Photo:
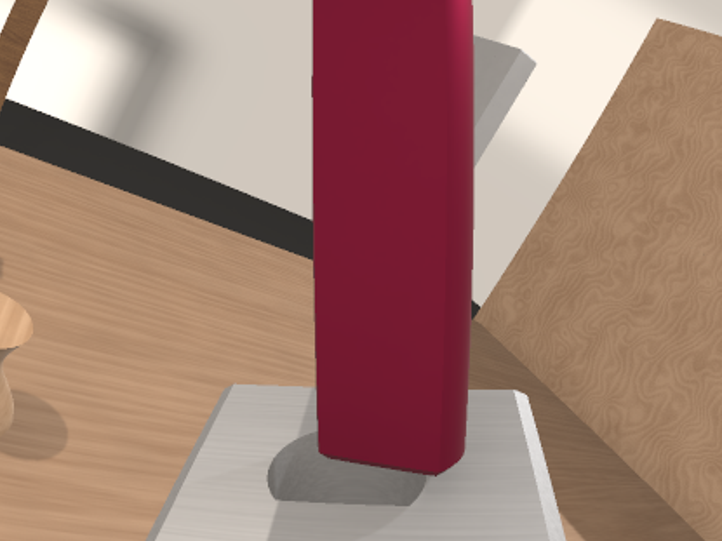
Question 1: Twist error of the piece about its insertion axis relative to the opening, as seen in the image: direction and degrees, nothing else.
clockwise 17°

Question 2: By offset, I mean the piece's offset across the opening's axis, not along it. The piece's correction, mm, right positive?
-4 mm

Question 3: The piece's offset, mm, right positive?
4 mm

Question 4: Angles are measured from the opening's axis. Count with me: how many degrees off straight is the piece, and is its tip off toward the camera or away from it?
11 degrees, toward the camera.

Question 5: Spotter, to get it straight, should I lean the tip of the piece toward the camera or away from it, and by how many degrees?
Away from the camera, 11°

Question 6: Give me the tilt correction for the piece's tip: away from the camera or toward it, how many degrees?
Away from the camera, 11°

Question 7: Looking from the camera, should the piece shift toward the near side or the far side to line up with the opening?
Near side

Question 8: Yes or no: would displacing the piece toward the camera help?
Yes
